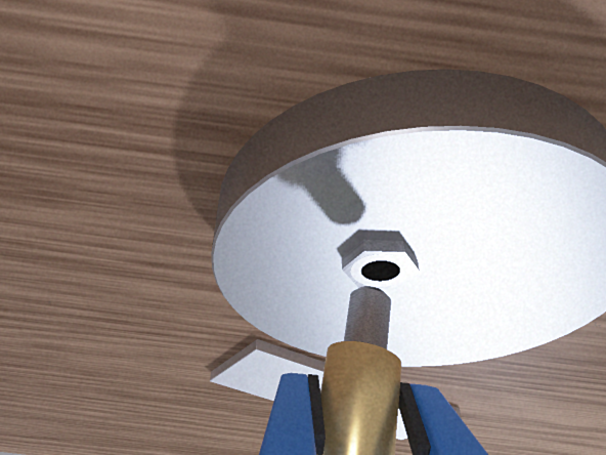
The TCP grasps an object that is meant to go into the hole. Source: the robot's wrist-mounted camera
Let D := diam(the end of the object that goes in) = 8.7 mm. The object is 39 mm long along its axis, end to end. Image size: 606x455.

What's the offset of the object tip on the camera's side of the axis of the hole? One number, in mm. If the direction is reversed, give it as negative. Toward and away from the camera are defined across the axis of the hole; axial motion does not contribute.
3.2
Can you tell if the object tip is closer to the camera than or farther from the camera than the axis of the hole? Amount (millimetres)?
closer, 3.2 mm
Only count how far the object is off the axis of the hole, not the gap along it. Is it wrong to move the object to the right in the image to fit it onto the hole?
No
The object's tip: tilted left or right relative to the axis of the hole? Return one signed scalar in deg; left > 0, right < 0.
-10
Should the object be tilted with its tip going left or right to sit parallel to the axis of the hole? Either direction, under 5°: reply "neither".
left
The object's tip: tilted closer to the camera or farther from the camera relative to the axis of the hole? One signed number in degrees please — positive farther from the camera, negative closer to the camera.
-3
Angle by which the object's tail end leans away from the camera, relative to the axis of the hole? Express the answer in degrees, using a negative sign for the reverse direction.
3
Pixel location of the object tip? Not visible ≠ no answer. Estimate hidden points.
[371, 293]
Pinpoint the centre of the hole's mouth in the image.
[380, 270]
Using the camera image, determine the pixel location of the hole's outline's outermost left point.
[360, 271]
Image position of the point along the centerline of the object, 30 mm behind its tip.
[353, 443]
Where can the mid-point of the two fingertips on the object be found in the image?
[357, 385]
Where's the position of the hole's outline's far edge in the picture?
[381, 281]
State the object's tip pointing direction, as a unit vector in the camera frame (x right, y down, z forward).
[0.24, -0.75, 0.62]
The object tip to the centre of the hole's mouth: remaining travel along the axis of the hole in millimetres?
7.3 mm
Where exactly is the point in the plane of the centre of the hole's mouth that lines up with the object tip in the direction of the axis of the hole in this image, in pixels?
[368, 263]
